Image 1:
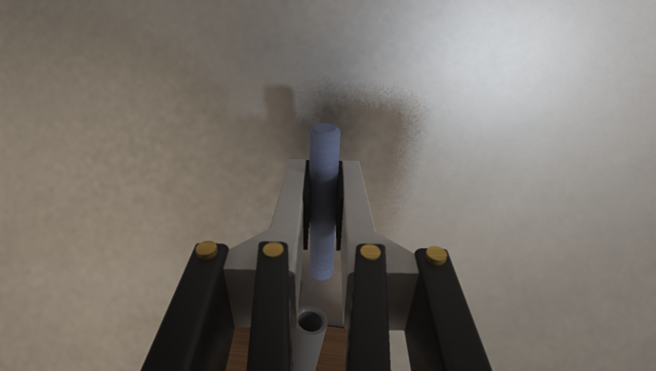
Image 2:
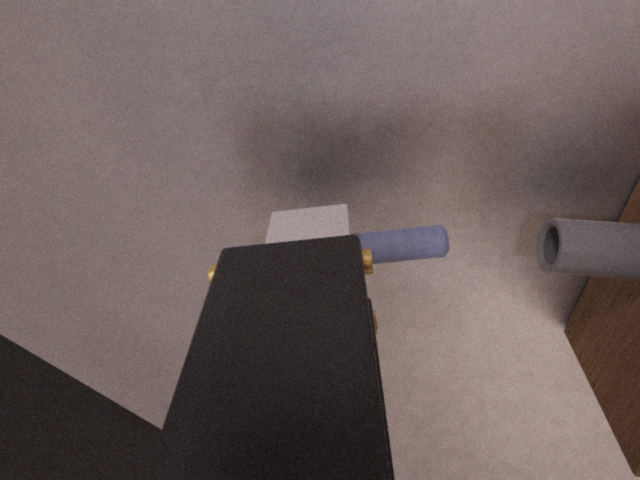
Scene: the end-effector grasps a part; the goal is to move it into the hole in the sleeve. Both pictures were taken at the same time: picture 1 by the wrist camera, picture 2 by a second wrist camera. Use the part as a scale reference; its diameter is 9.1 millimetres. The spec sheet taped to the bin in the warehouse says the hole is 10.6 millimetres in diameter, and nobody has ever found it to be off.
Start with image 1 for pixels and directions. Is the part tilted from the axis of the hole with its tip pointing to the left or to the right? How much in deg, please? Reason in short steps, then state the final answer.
Tip at [321, 273]
50 mm back along its center line: [324, 164]
If it were straight, that would be at [347, 159]
The difference has a component of 21.2 px to the left
At about 3.12 px/mm, that's 21.2 / 3.12 = 6.8 mm
Its rear end leans asin(6.8 / 50) = 8° that way, so its tip points to the right
=> right, 8°
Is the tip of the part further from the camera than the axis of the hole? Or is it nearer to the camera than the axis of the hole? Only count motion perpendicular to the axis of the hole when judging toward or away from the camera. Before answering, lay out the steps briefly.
Image 1: tip at [321, 273], hole at [310, 319]
Image 2: tip at [446, 240], hole at [548, 245]
Let g be the gap along the axis, d the offset away from image 1's camera, and s the offset to the right in image 1
s ≈ 0.1 mm
In image 1 it looks 17.5 mm out along the axis: 0.66 g + 0.75 d = 17.5
In image 2 it looks 25.1 mm out along the axis: 0.91 g + 0.3 d - 0.27 s = 25.1
Solving: g = 28.1 mm, d = -1.4 mm
=> nearer
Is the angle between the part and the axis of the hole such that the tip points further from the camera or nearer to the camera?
further
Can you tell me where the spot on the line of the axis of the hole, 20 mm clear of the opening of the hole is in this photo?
[318, 286]
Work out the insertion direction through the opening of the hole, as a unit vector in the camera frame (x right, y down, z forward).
[-0.18, 0.86, 0.48]
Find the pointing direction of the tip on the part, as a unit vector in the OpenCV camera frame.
[-0.03, 0.82, 0.57]
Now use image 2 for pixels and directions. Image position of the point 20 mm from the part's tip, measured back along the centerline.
[374, 247]
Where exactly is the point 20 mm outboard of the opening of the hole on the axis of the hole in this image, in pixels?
[474, 240]
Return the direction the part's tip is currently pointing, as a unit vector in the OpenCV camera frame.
[0.99, -0.10, -0.08]
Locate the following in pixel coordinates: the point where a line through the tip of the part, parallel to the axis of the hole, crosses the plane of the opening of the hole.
[549, 247]
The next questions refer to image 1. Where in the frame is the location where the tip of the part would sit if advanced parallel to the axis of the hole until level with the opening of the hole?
[310, 321]
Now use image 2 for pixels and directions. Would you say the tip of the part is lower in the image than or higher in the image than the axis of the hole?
lower
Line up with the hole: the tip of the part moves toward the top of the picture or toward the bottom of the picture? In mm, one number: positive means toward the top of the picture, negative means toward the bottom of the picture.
+0.6
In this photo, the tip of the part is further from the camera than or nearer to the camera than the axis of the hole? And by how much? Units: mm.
nearer, 0.9 mm
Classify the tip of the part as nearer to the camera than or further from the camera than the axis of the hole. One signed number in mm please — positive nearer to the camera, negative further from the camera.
+0.9
